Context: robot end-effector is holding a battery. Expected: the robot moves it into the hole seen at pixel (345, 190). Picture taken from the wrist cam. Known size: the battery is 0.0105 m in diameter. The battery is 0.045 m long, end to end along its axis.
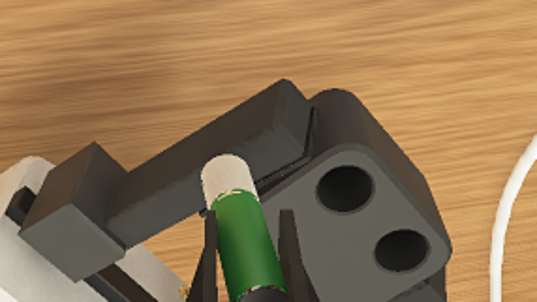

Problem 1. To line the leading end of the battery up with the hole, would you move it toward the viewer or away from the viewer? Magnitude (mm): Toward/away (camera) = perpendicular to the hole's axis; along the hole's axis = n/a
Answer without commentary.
Away, 12 mm
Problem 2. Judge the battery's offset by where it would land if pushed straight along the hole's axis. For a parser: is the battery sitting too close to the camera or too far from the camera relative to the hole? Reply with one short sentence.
It is too close to the camera.
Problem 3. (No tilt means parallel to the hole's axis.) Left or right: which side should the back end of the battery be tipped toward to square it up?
Left
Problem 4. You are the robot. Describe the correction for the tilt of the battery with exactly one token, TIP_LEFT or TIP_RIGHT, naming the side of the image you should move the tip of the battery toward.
TIP_RIGHT
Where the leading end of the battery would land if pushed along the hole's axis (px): [224, 161]
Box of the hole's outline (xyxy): [317, 167, 372, 213]
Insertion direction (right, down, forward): [0.03, -0.56, 0.83]
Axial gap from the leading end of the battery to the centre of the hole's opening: 6 mm
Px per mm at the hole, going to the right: 4.5
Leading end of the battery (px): [225, 174]
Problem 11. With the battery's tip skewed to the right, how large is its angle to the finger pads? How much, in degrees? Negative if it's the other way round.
-7.6
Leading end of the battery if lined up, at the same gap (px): [348, 204]
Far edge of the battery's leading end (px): [228, 193]
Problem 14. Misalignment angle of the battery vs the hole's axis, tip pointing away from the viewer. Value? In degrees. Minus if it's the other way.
-2.2
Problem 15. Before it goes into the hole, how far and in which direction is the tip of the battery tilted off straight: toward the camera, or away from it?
2.2° toward the camera
